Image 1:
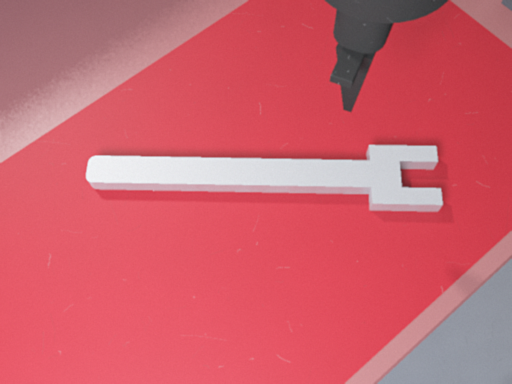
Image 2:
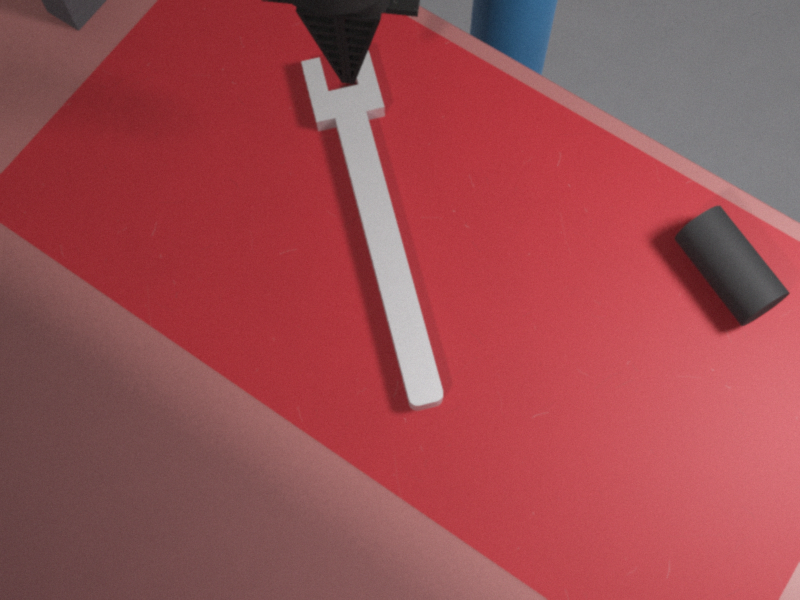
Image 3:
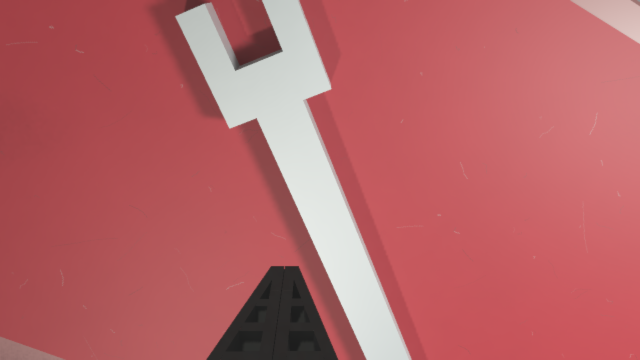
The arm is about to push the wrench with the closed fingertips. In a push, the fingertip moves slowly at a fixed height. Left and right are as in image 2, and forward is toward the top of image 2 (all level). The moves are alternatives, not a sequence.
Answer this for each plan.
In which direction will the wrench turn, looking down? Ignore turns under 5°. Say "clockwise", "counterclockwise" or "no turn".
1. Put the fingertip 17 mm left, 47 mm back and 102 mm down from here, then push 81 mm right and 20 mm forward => clockwise
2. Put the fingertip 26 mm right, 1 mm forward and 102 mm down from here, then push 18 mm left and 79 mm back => no turn
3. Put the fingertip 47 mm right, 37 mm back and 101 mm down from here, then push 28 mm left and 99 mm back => clockwise
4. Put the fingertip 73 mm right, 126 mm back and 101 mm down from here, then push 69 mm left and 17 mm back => clockwise
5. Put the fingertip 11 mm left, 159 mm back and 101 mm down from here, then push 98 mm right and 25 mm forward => counterclockwise
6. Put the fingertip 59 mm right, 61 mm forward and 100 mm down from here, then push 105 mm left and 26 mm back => counterclockwise
